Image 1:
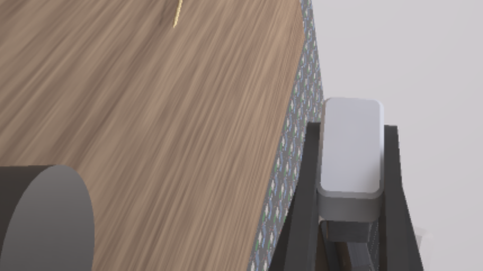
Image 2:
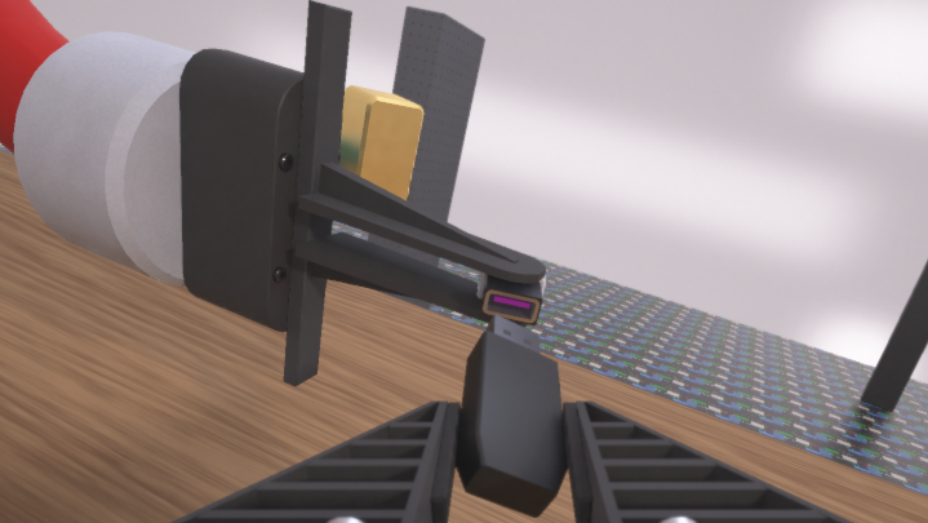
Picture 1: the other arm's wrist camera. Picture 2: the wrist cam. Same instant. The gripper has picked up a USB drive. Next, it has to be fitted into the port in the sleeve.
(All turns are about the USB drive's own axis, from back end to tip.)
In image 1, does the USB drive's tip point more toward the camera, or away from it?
Toward

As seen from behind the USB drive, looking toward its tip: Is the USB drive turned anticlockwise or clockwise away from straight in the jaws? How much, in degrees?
28 degrees clockwise
